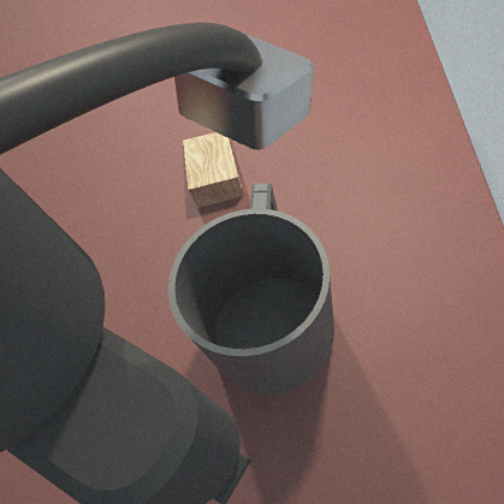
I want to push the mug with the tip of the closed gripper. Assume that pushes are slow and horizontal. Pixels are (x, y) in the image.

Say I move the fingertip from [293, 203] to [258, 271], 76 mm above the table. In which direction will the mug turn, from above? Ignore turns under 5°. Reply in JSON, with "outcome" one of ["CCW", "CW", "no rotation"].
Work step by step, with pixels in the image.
In the image, it goes mostly down.
The center of mass is at [265, 302]. Projected to the push's height, it's at [255, 279].
The push's line passes through the center of mass.
Pushing down, through the center of mass, slides it with almost no turn.
Answer: {"outcome": "no rotation"}
